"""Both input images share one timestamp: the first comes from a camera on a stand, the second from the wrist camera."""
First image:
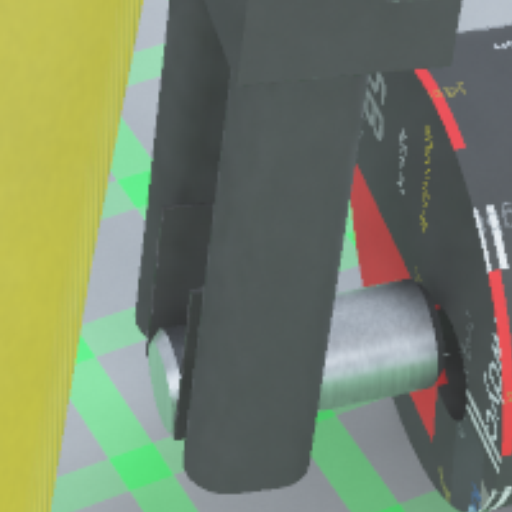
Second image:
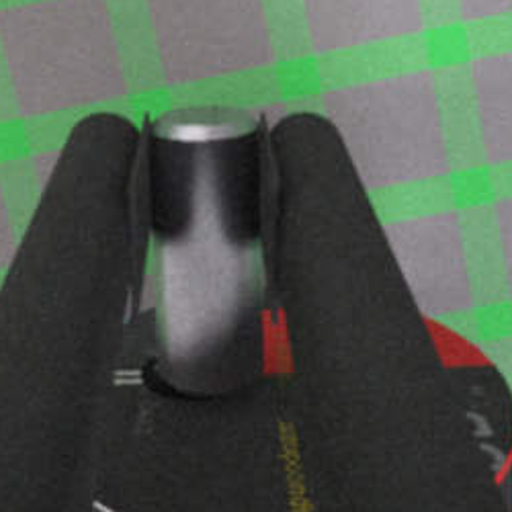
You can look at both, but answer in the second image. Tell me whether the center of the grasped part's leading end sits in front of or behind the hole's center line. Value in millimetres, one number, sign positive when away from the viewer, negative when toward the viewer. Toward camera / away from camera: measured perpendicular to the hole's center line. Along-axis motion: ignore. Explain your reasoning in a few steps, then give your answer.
The second image: leading end at [211, 374], hole at [194, 370]
The first image: leading end at [430, 330], hole at [447, 363]
Let g be the gap along the axis, d the offset away from the second image's camera, and s the offset to the right in the second image
s ≈ 2.8 mm
In the second image it looks -0.7 mm out along the axis: 0.87 g + 0.49 d - 0.01 s = -0.7
In the first image it looks -5.5 mm across the axis (down is positive): 0.7 d - 0.72 s = -5.5
Solving: g = 2.0 mm, d = -5.0 mm
=> -5.0
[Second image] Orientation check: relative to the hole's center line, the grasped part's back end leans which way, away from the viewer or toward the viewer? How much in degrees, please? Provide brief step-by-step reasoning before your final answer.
If it were straight, the grasped part would be seen about 60° from end-on
It's seen about 61° from end-on
Its back end leans 61 - 60 = 1° away from the viewer, so its leading end points toward the viewer
=> away, 1 deg
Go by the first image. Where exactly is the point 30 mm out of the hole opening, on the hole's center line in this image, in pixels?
[263, 402]
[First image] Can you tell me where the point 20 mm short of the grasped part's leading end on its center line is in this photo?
[307, 356]
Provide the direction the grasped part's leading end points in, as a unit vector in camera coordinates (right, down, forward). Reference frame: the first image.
[0.95, -0.17, 0.28]
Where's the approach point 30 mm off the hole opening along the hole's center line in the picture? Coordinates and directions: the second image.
[186, 201]
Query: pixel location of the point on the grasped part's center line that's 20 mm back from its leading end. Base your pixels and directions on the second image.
[207, 258]
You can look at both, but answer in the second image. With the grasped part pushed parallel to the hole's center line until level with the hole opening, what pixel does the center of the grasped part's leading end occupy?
[212, 385]
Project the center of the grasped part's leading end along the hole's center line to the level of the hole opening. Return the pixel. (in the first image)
[442, 328]
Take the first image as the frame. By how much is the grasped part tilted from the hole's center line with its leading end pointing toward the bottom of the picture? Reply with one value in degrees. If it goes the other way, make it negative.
0
